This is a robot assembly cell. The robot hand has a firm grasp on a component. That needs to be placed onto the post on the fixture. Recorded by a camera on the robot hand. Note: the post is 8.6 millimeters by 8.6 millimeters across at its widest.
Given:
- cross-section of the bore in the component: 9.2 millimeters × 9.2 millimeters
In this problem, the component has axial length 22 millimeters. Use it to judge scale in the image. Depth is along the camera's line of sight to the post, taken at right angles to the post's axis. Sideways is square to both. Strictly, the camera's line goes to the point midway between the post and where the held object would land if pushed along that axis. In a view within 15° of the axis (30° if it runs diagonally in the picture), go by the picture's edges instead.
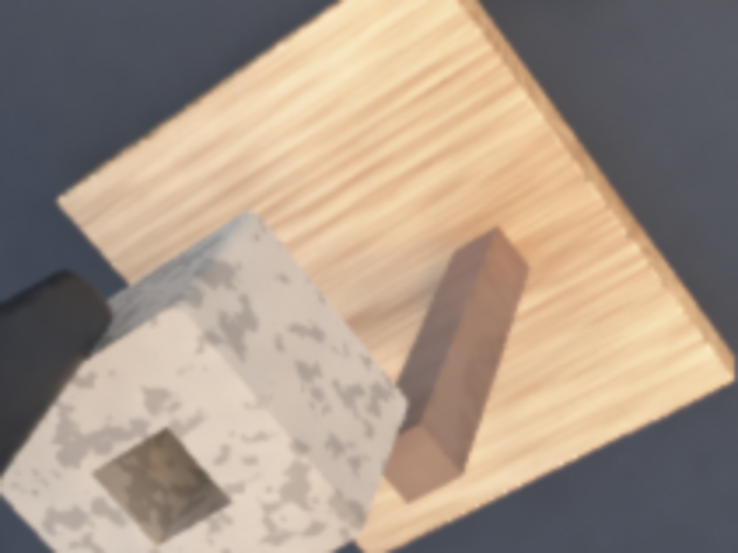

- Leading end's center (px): (235,368)
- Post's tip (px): (413,465)
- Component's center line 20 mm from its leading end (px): (167,478)
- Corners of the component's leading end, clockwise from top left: (59,331), (253,204), (412,405), (220,515)
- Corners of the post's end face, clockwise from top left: (364,453), (419,424), (463,476), (407,504)
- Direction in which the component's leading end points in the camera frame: [0.09, -0.38, 0.92]
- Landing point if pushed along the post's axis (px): (283,295)
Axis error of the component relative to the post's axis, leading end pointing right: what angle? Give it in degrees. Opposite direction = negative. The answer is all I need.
-1
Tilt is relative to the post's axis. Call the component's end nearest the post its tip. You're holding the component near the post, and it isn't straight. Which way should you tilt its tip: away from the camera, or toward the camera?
toward
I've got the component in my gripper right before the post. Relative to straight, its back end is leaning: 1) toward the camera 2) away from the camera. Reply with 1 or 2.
1
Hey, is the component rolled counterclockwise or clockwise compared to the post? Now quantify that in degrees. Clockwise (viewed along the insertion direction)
0°
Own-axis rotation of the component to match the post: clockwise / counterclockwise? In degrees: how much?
0°
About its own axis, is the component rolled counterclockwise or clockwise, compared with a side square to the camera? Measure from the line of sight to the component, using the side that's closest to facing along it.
Clockwise
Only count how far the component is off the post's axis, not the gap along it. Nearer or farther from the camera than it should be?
nearer
